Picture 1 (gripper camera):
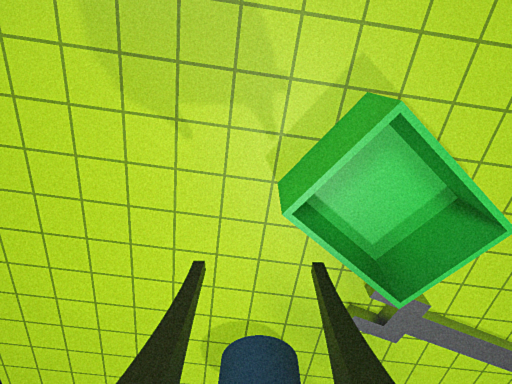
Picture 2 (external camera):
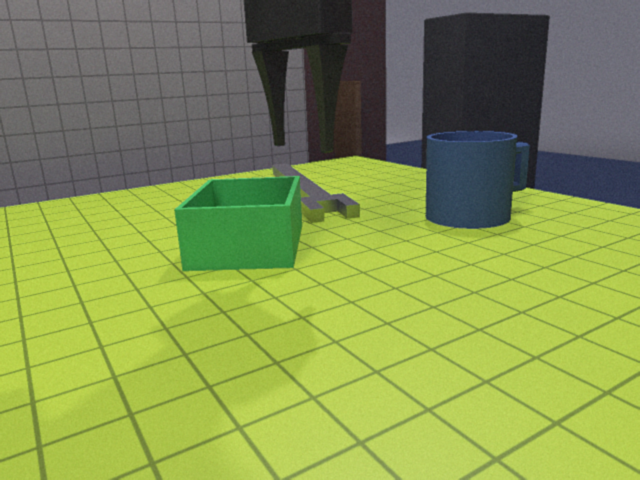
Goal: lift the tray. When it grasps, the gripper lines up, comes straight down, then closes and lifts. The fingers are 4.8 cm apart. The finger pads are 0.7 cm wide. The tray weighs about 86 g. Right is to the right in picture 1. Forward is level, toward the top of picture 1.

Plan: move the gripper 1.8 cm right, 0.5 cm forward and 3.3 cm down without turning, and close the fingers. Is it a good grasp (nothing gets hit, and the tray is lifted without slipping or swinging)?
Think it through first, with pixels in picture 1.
Open fingertips: (248, 219) and (335, 220)
Their height above the table: 5.7 cm
Way in: clear.
Between the pads: nothing. They close 0.9 cm short of it.
Answer: No
